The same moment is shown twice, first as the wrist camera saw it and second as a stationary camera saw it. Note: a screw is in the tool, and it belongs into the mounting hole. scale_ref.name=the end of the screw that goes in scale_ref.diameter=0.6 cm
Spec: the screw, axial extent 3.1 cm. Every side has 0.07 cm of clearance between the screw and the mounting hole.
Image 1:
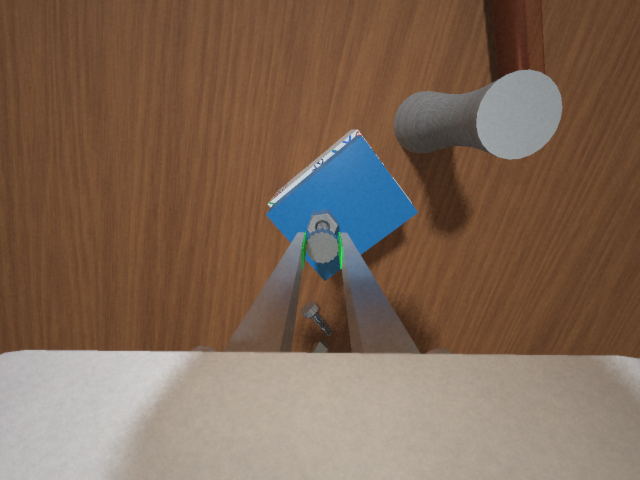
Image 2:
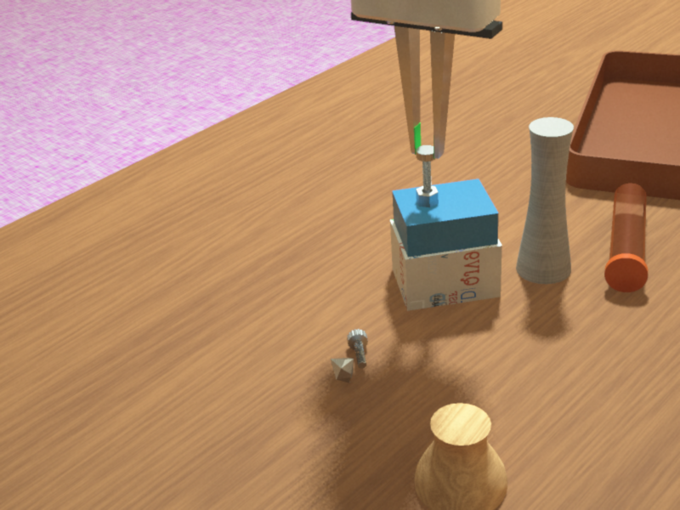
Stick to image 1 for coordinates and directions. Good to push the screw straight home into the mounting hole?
Yes. It's lined up and straight, so slide it straight in.
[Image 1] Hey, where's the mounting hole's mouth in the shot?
x=322, y=227
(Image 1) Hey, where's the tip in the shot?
x=322, y=227
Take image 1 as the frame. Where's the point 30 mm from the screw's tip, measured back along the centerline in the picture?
x=322, y=247
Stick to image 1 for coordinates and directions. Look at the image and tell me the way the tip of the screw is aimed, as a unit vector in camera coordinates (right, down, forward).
[0.01, -0.31, 0.95]
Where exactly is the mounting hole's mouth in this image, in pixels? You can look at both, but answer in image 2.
x=427, y=190
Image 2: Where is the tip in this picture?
x=427, y=188
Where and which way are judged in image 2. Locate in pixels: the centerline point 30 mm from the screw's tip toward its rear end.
x=426, y=150
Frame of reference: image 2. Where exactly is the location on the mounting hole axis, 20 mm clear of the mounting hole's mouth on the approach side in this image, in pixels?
x=426, y=165
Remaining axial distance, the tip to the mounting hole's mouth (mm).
1 mm
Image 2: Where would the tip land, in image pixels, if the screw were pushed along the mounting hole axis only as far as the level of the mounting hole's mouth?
x=427, y=190
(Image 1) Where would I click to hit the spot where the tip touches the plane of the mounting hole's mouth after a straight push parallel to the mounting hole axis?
x=322, y=227
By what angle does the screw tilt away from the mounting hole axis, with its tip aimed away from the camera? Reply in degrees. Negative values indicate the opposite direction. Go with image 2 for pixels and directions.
0
